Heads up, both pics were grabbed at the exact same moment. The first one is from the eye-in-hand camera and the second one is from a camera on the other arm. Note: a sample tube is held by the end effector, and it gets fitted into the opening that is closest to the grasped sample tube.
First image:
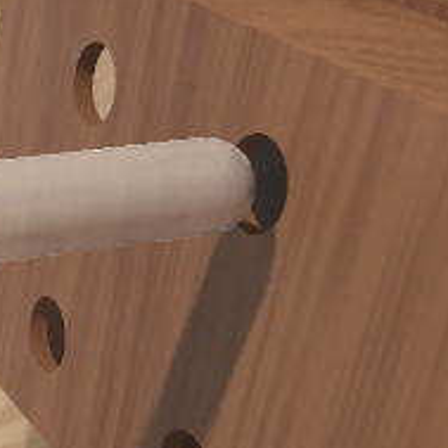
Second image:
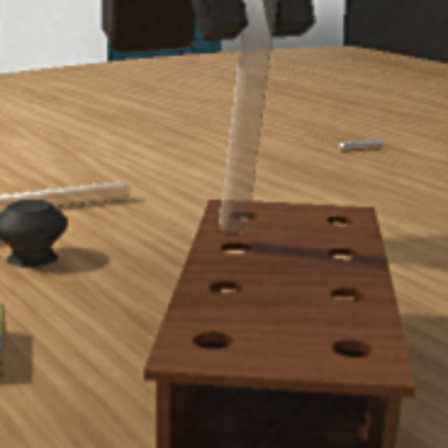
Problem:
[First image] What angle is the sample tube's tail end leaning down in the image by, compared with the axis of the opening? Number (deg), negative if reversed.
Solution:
5
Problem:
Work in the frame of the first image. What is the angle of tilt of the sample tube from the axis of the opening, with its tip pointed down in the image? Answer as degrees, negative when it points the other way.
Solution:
-5
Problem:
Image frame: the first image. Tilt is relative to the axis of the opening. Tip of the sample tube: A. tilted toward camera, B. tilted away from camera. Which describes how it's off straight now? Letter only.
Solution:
A
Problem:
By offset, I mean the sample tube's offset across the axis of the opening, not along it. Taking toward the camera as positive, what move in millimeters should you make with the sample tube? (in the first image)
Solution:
-3.0 mm
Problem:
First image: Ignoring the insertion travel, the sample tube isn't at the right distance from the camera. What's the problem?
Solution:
It's too close to the camera.
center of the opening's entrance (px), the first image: [255, 184]
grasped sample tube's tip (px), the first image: [247, 181]
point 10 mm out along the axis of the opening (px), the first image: [162, 185]
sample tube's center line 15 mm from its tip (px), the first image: [97, 199]
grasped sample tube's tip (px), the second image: [232, 234]
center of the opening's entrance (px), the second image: [235, 247]
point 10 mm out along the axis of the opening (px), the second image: [236, 215]
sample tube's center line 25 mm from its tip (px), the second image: [242, 155]
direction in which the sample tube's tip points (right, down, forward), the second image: [-0.08, 0.89, 0.45]
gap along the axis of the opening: 3.1 mm
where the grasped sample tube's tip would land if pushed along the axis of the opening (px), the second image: [232, 244]
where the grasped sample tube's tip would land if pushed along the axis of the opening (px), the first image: [275, 181]
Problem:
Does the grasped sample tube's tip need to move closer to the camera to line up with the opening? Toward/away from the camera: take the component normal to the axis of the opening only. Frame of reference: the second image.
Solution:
yes
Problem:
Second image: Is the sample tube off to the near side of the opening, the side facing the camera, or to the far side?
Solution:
far
